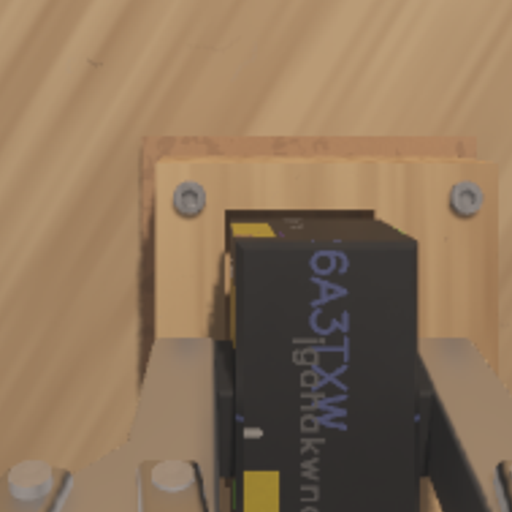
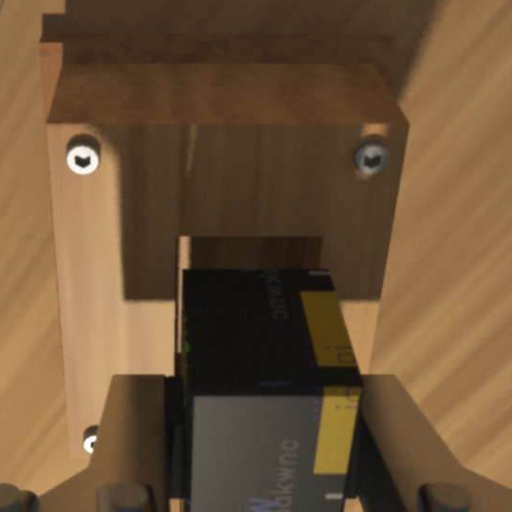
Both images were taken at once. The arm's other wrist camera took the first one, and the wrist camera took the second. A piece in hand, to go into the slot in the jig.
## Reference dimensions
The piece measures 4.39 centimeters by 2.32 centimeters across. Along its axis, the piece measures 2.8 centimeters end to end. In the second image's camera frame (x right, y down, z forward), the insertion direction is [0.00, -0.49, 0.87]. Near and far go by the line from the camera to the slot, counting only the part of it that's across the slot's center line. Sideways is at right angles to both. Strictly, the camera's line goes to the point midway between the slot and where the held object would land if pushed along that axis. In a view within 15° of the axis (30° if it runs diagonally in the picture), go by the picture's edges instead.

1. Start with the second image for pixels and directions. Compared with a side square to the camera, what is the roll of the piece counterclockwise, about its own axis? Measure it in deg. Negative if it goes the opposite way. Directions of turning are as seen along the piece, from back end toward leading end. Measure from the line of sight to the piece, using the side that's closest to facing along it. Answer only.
-9
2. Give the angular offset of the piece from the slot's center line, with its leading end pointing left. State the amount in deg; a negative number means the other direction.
0
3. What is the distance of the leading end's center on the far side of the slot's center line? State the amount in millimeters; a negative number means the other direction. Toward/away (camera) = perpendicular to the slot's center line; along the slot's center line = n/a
0.1
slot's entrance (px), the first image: [300, 348]
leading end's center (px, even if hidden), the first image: [304, 359]
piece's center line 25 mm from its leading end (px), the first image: [325, 411]
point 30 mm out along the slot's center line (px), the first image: [324, 406]
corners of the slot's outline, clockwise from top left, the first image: [225, 209], [374, 209], [375, 487], [225, 487]
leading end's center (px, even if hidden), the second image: [247, 369]
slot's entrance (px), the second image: [242, 341]
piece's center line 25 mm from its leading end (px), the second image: [263, 490]
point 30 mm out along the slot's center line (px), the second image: [261, 477]
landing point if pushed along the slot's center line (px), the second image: [243, 341]
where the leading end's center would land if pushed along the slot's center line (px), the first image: [299, 347]
